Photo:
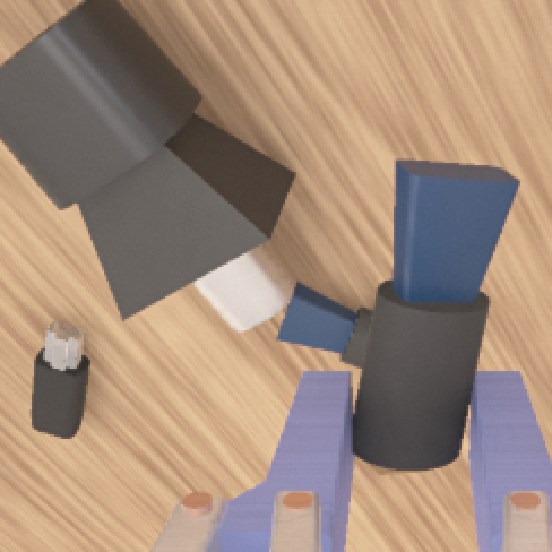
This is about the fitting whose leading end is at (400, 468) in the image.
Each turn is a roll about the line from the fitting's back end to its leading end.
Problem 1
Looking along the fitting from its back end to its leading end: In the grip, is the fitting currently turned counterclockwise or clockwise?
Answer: Counterclockwise
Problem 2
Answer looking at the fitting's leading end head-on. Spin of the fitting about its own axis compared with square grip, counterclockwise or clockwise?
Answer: Clockwise
